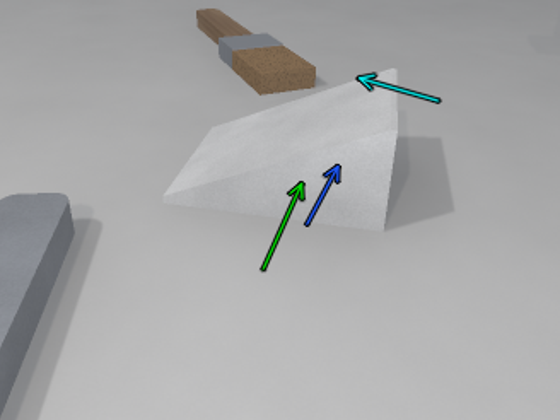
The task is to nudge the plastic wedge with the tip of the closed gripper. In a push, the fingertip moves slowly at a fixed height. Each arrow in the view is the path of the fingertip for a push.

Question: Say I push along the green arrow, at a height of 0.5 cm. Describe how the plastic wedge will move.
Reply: It slides along with almost no turn.
